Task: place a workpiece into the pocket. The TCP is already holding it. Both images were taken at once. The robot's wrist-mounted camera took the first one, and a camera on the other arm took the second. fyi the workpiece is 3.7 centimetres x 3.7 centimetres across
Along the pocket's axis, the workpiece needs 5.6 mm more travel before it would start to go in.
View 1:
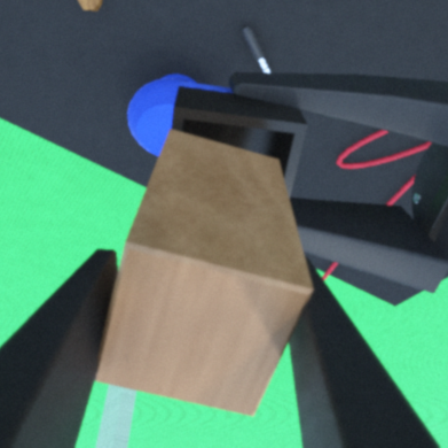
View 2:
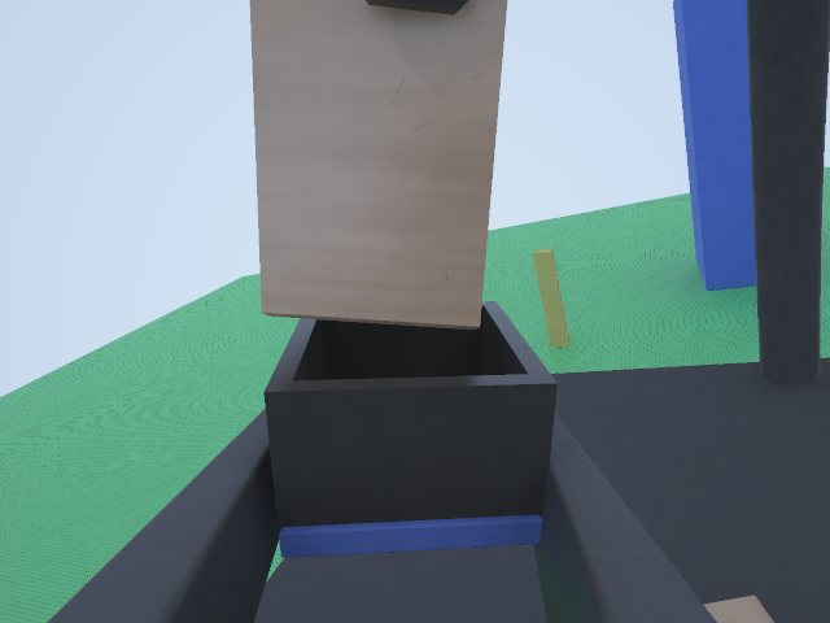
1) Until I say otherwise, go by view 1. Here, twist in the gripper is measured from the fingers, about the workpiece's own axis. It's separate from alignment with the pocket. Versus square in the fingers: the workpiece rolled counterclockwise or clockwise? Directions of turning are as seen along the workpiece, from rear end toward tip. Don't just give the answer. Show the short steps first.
Across its tip, its midline runs from [159, 178] to [258, 205]
Square in the fingers, that would run from [158, 190] to [260, 194]
So it's rolled about 14° clockwise
So: Clockwise

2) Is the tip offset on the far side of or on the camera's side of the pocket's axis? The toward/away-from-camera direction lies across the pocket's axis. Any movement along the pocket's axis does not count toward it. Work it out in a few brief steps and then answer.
View 1: tip at [209, 192], pocket at [230, 176]
View 2: tip at [384, 298], pocket at [407, 336]
Let g be the gap along the axis, d the offset away from view 1's camera, and s the offset to the right in view 1
s ≈ -7.6 mm
In view 1 it looks 4.9 mm out along the axis: 0.46 g + 0.89 d + 0.05 s = 4.9
In view 2 it looks 7.7 mm out along the axis: 0.94 g - 0.07 d - 0.34 s = 7.7
Solving: g = 5.7 mm, d = 3.0 mm
So: Far side

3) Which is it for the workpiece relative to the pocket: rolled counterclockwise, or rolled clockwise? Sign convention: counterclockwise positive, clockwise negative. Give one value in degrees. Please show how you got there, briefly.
Across its tip, its midline runs from [159, 178] to [258, 205]
Matched to the pocket, that would run from [158, 184] to [260, 199]
So it's rolled about 8° clockwise
So: -8

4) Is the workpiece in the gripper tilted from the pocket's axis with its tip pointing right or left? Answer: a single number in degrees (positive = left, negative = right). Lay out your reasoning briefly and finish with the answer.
Tip at [209, 192]
50 mm back along its center line: [201, 283]
If it were straight, that would be at [207, 292]
The difference has a component of 6.3 px left
At about 4.12 px/mm, that's 6.3 / 4.12 = 1.5 mm
Its rear end leans asin(1.5 / 50) = 2° that way, so its tip points right
So: -2

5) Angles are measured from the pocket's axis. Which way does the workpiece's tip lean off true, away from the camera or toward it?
Away

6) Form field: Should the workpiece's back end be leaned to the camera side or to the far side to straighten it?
The back end should be leaned 3° to the far side.
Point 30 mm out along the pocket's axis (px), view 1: [234, 223]
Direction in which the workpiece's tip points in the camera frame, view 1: [0.02, -0.41, 0.91]
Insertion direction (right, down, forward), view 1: [-0.01, -0.46, 0.89]
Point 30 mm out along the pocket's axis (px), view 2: [406, 176]
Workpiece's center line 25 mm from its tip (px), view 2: [388, 171]
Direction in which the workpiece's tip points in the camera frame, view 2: [-0.05, 0.96, 0.27]
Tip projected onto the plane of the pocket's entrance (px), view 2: [385, 324]
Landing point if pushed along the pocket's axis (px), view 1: [209, 184]

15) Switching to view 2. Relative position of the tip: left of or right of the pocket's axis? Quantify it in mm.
4.4 mm left

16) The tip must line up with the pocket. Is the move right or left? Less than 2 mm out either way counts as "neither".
Right
